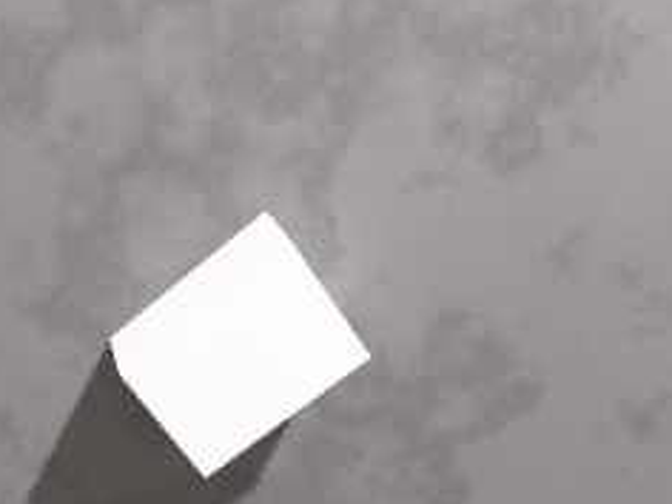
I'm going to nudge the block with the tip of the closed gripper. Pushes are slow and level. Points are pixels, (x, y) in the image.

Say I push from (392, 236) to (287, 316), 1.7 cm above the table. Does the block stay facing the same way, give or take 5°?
Yes
